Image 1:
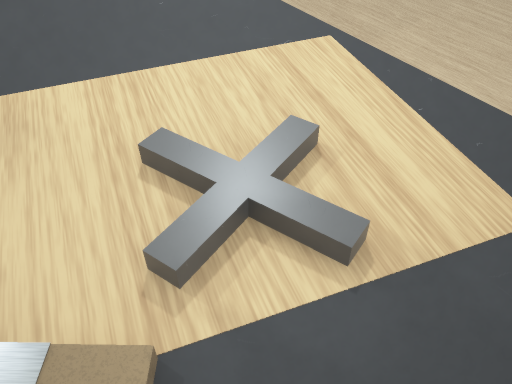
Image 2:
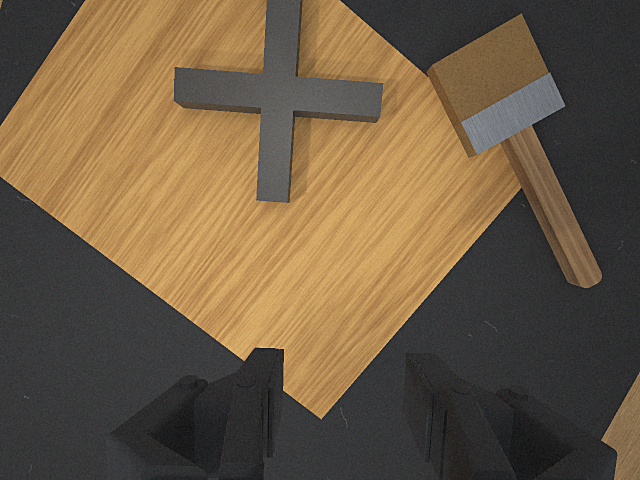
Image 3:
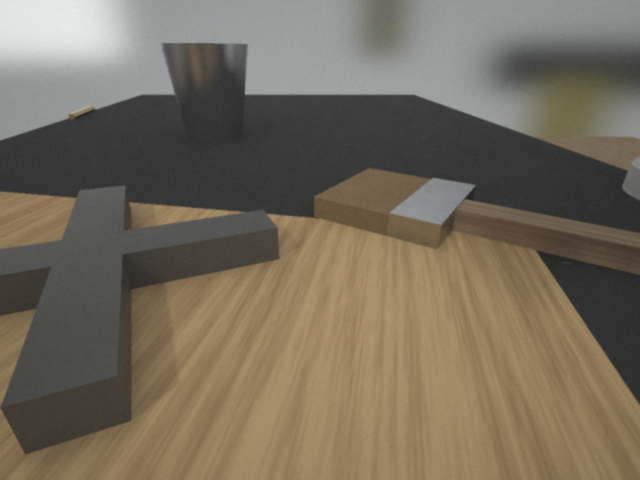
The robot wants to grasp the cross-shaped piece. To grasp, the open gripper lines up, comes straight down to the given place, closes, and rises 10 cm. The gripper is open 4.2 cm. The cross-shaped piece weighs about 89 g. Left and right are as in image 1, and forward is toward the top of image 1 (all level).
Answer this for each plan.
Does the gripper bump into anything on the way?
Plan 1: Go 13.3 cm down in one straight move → No
